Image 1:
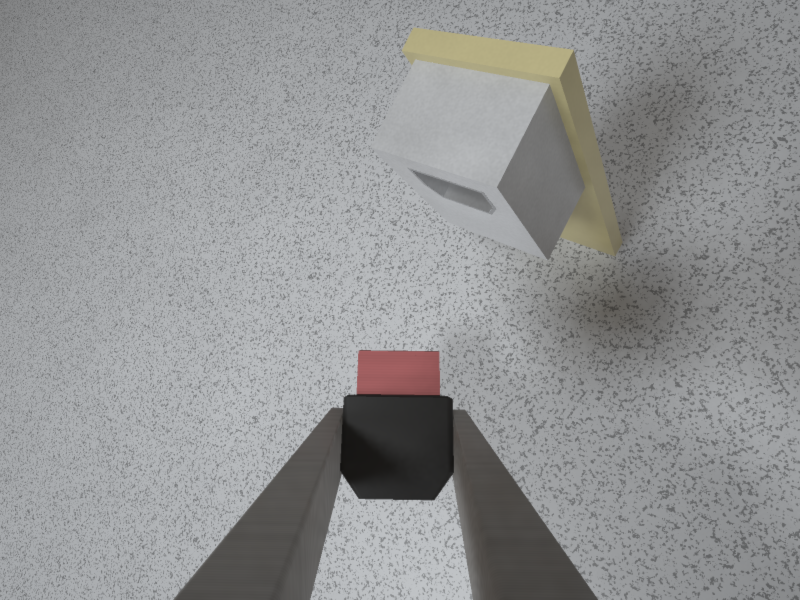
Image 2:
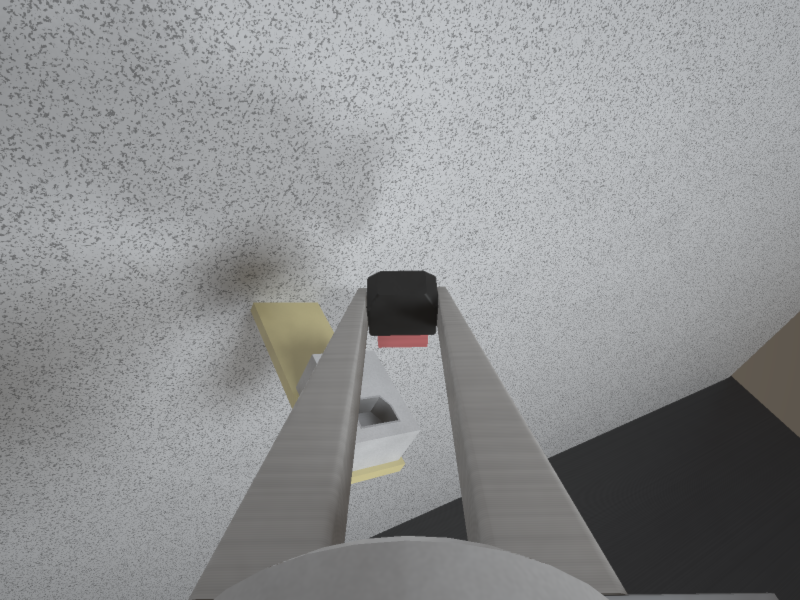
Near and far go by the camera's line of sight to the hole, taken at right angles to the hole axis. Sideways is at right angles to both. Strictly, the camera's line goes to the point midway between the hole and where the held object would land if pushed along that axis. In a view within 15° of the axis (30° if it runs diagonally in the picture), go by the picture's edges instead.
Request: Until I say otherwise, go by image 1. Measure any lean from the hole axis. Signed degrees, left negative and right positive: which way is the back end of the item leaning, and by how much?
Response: +25°
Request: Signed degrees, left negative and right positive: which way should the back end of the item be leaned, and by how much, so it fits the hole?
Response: -25°
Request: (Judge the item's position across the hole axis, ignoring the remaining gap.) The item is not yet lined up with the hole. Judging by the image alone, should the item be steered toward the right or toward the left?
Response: Toward the left
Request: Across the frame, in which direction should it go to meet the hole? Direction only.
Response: left
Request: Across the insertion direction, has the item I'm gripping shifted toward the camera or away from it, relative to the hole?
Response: It has shifted away from the camera.
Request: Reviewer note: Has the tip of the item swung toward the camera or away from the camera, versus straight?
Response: The tip has swung 20° away from the camera.
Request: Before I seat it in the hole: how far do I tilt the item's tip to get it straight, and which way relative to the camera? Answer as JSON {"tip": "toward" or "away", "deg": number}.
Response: {"tip": "toward", "deg": 20}
